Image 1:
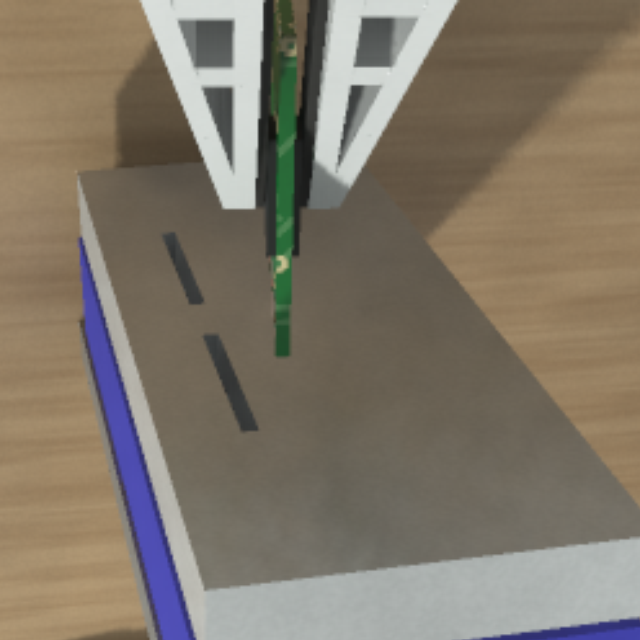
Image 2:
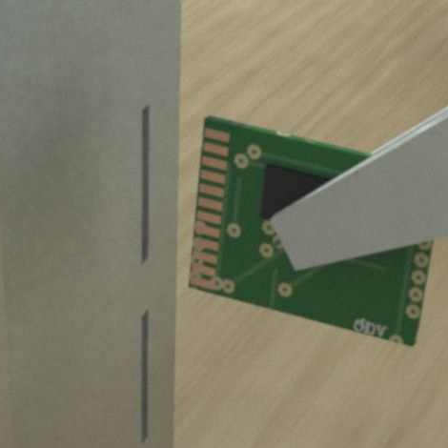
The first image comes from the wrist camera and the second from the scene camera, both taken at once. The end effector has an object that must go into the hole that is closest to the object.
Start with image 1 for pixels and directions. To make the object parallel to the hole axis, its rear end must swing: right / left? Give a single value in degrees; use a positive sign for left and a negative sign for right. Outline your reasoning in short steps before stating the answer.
Leading end at (278, 306)
30 mm back along its center line: (283, 42)
If it were straight, that would be at (285, 40)
The difference has a component of 2.0 px left
At about 9.55 px/mm, that's 2.0 / 9.55 = 0.2 mm
Its rear end leans asin(0.2 / 30) = 0° that way
=> 0
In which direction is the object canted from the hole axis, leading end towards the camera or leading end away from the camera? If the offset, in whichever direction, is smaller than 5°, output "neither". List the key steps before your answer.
If it were straight, the object would be seen about 65° from end-on
It's seen about 64° from end-on
Its rear end leans 65 - 64 = 1° towards the camera, so its leading end points away from the camera
=> neither
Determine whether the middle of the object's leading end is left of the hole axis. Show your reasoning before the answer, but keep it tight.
Leading end at (278, 306), hole at (229, 379)
Gap along the axis ≈ 10.9 mm
Pushed straight in, it lands at (277, 387)
Its miss has a component of 48.0 px right
Scale that way ≈ 7.99 px/mm
Offset = 48.0 / 7.99 = 6.0 mm
=> No
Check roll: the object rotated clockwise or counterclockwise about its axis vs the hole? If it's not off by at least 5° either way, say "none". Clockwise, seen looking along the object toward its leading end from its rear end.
Clockwise
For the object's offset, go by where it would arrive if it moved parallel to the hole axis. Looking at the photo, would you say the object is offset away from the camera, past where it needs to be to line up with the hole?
No
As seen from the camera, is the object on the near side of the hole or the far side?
near
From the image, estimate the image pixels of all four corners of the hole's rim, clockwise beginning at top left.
(202, 335), (218, 333), (259, 430), (241, 432)
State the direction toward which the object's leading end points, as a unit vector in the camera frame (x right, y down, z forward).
[0.02, 0.77, 0.64]
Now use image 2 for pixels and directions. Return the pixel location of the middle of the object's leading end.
(197, 203)
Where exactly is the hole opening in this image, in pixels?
(145, 186)
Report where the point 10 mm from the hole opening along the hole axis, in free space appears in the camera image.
(208, 204)
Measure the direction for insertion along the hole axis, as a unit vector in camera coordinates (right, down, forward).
[-0.94, -0.27, 0.20]
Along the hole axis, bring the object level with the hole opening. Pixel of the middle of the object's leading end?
(127, 183)
